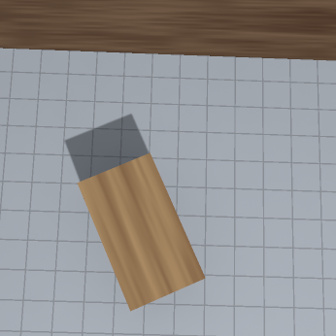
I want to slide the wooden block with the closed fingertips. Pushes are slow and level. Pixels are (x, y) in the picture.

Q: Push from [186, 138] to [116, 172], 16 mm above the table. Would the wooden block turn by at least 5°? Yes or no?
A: Yes
